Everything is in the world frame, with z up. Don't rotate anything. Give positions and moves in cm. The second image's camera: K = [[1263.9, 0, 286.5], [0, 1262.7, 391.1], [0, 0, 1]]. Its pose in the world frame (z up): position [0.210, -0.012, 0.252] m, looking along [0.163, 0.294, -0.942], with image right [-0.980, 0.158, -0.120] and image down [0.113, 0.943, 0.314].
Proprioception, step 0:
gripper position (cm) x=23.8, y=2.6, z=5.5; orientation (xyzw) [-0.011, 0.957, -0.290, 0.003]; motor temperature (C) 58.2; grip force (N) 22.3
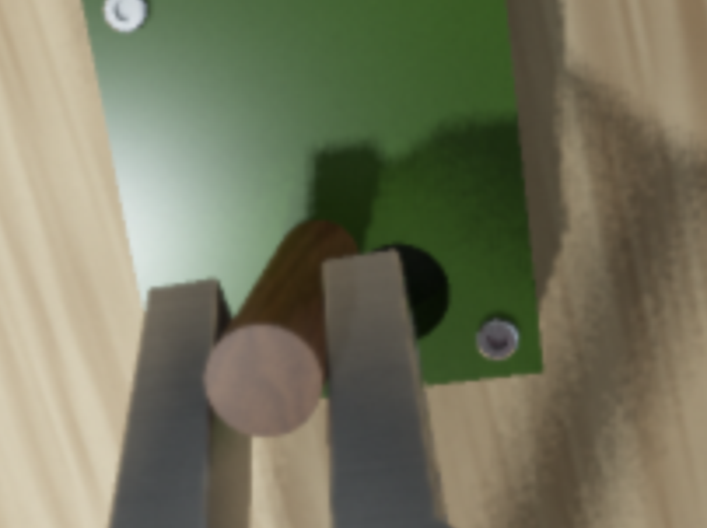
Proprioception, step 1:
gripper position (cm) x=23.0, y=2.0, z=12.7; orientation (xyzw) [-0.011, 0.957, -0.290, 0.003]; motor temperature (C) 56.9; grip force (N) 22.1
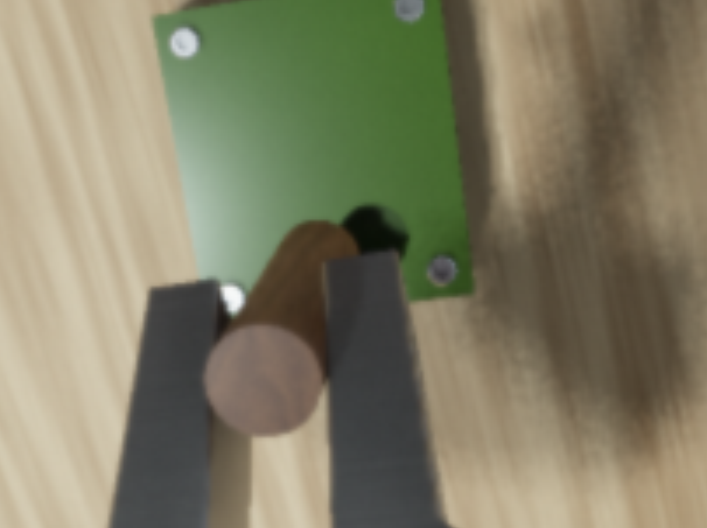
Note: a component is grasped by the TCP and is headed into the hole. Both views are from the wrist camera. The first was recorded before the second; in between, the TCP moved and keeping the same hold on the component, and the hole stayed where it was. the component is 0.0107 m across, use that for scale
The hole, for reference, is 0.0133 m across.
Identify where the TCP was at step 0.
x=23.8, y=2.6, z=5.5
